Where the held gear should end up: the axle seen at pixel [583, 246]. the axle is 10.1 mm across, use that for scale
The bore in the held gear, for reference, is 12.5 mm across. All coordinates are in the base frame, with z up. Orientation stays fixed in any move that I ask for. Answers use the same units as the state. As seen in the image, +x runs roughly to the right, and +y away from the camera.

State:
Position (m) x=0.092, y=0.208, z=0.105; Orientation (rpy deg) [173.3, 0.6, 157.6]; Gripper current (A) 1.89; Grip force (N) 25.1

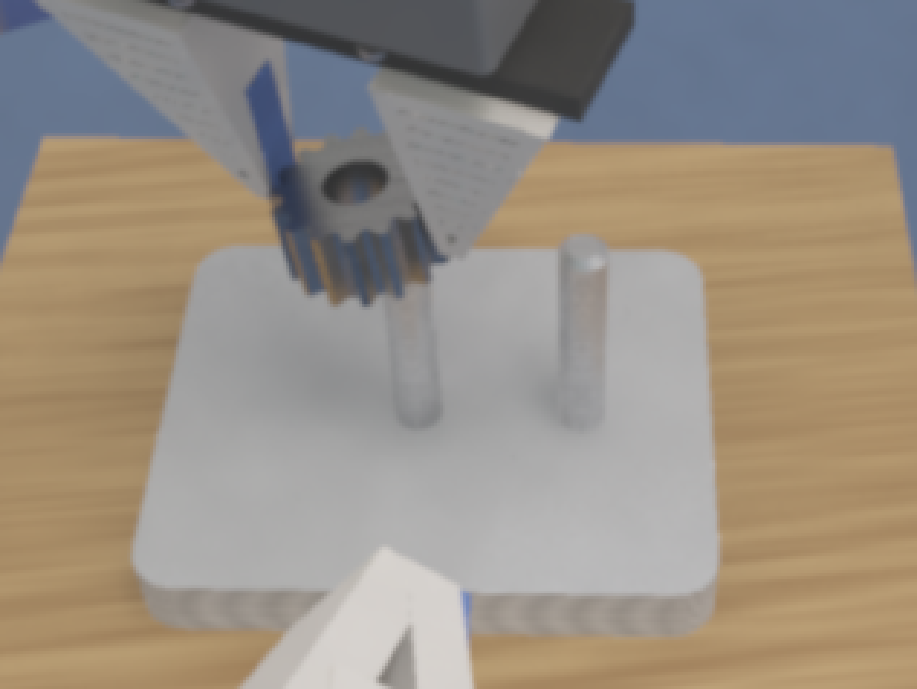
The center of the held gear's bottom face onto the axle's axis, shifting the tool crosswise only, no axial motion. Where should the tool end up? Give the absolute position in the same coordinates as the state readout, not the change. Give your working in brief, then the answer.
Now at x=0.092, y=0.208, z=0.105
Move by x=0.040, y=0.010, z=0.000
x: 0.092 + 0.040 = 0.132
y: 0.208 + 0.010 = 0.218
z: 0.105 + 0.000 = 0.105
So: x=0.132, y=0.218, z=0.105
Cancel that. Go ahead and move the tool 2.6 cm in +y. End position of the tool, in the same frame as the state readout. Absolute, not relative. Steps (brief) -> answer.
Now at x=0.092, y=0.208, z=0.105
Move by x=0.000, y=0.026, z=0.000
x: 0.092 + 0.000 = 0.092
y: 0.208 + 0.026 = 0.234
z: 0.105 + 0.000 = 0.105
So: x=0.092, y=0.234, z=0.105
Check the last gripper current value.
1.89 A
